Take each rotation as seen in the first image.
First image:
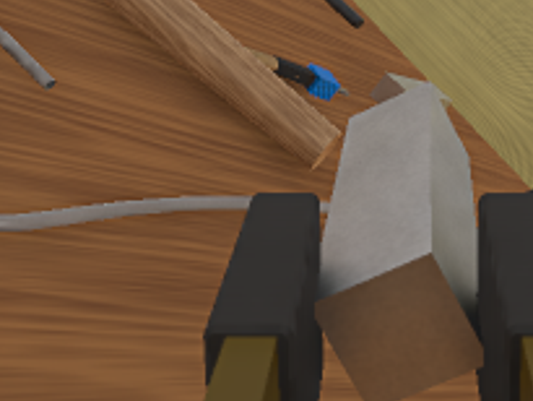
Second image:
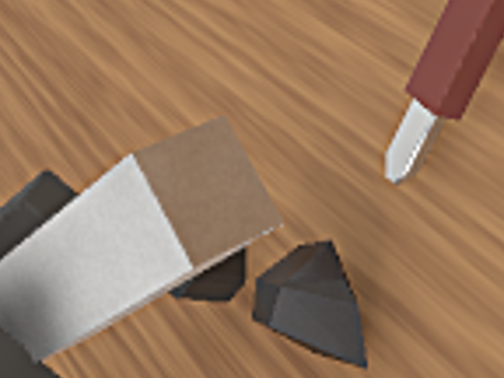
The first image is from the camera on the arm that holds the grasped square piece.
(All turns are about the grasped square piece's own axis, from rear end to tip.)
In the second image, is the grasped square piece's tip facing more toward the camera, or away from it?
Toward
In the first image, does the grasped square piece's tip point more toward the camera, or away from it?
Away
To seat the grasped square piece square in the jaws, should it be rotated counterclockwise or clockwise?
Clockwise
